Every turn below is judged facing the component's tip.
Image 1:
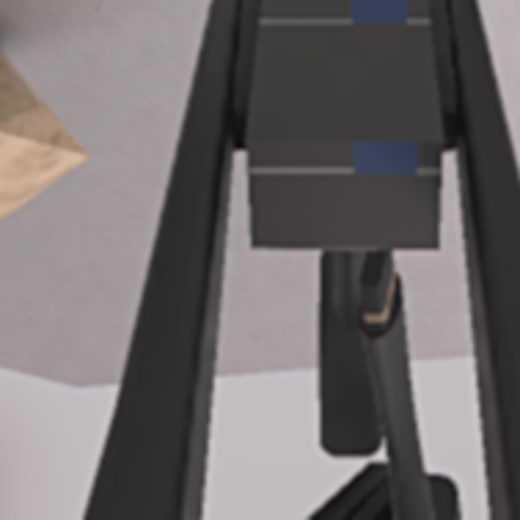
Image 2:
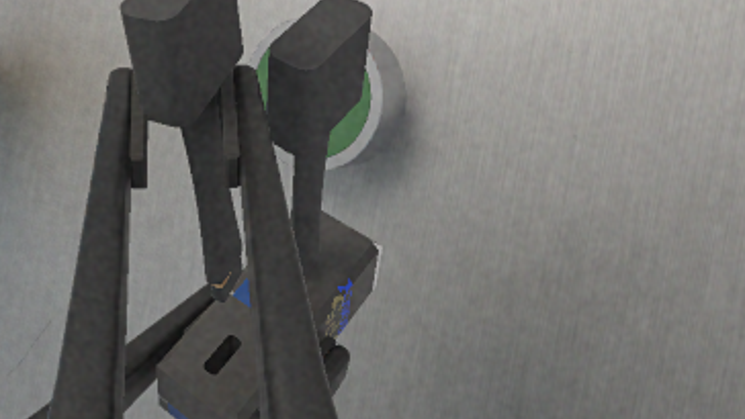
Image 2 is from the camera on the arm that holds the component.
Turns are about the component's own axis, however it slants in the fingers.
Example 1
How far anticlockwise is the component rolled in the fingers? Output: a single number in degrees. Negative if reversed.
29
